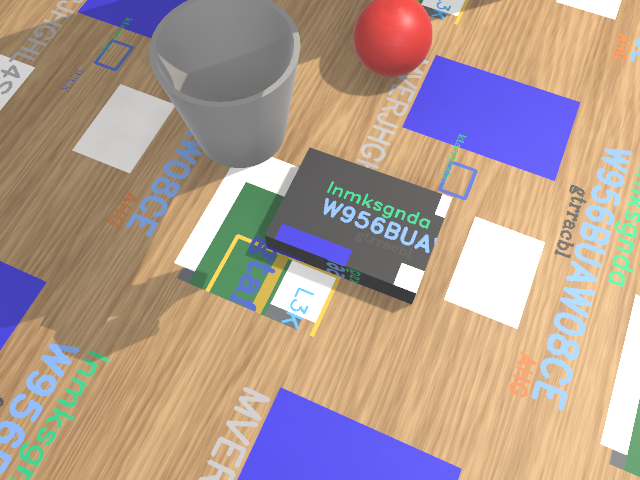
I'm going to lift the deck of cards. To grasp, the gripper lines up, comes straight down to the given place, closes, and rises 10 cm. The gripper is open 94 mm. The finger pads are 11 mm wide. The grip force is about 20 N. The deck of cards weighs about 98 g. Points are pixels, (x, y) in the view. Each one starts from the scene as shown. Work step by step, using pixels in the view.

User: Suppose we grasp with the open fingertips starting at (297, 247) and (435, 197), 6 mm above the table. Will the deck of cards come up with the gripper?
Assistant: Way in: a finger hits the deck of cards at (292, 230).
Answer: No

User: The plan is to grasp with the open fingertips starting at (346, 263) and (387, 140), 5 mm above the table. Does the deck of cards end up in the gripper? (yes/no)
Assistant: Way in: a finger hits the deck of cards at (339, 251).
Answer: no
